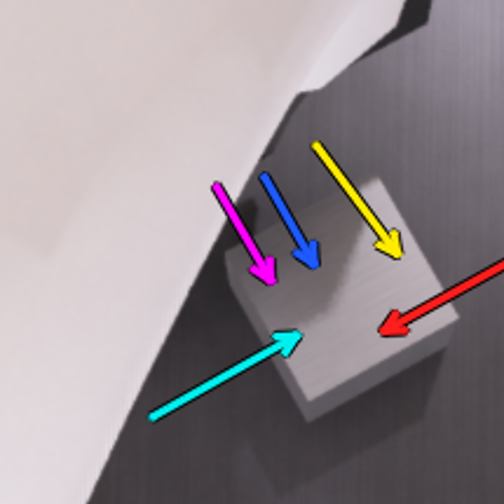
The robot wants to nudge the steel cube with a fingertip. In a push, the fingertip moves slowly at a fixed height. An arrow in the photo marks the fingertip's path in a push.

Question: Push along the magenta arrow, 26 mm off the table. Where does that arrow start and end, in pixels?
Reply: From [216, 186] to [271, 280]

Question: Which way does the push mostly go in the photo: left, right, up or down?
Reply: down

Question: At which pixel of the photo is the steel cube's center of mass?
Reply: [339, 300]

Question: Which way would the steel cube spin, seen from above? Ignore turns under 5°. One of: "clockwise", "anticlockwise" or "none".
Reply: anticlockwise
